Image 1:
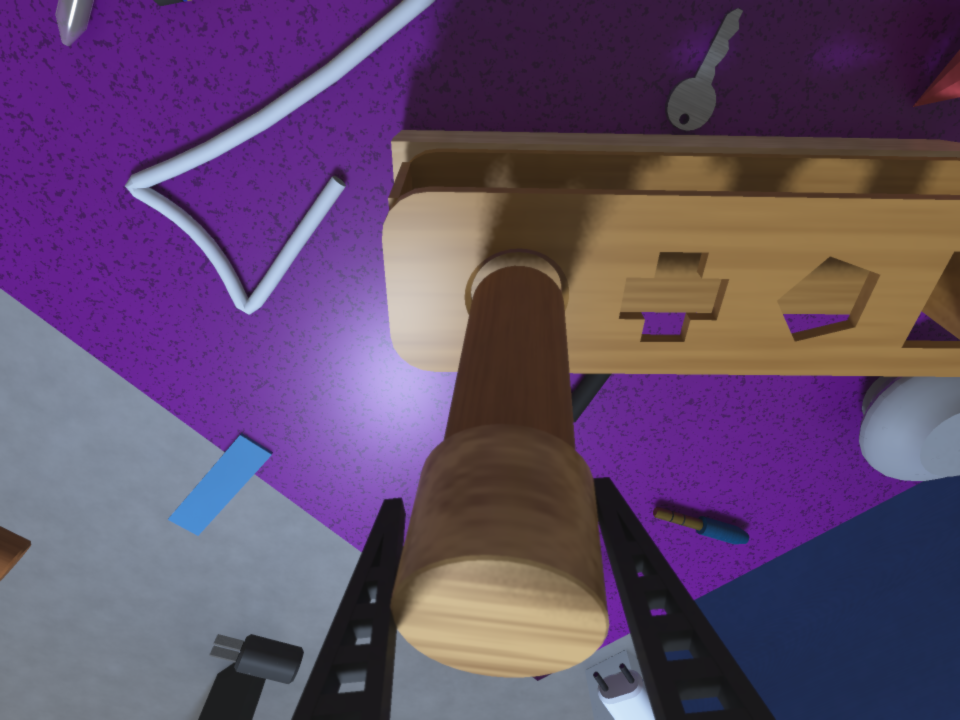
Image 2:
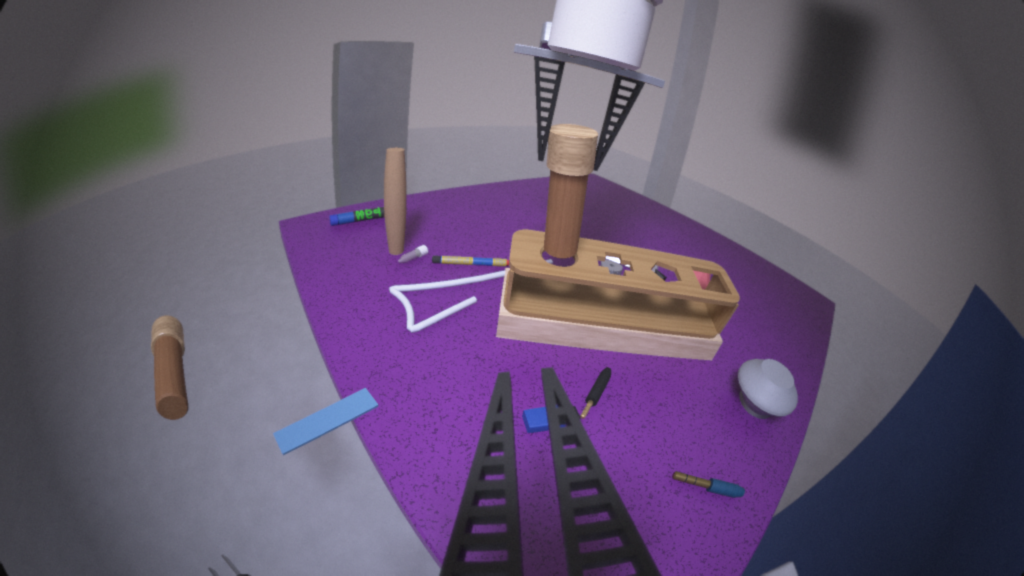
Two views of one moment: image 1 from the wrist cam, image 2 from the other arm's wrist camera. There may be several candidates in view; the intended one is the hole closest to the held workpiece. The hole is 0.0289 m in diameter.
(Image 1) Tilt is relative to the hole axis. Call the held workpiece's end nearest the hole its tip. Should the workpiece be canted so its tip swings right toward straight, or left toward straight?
Left

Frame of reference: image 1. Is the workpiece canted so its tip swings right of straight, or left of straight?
Right

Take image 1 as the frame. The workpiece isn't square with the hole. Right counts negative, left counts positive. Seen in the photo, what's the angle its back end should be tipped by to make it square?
-5.5°
